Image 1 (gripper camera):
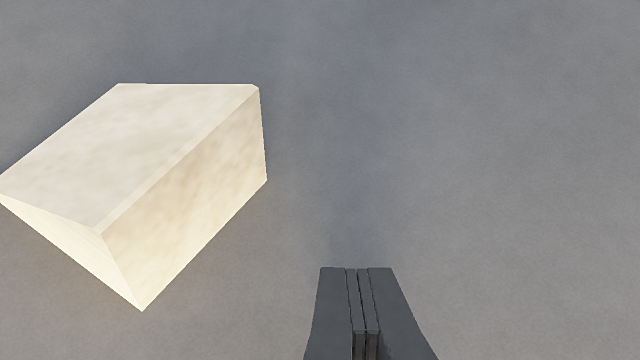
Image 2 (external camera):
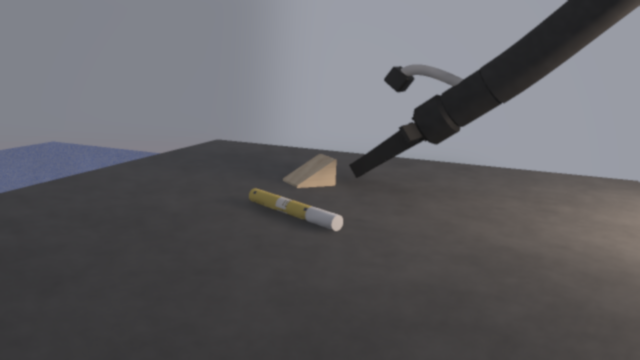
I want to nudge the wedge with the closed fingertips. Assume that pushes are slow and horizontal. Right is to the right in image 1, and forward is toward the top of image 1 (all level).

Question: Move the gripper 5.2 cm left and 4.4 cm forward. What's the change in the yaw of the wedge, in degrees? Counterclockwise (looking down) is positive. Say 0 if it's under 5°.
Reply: 27
